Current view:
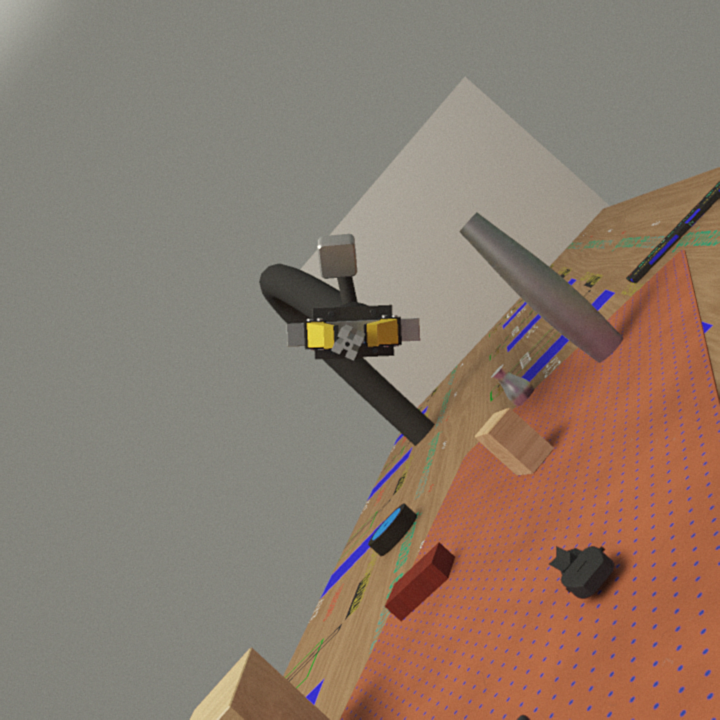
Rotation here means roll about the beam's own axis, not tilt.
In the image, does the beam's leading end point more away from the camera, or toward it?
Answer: Toward
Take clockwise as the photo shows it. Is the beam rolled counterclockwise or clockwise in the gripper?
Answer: Clockwise
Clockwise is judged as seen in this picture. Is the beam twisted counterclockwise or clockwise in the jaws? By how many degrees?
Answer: Clockwise, 27°
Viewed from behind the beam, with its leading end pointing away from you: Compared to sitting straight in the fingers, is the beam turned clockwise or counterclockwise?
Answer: Counterclockwise
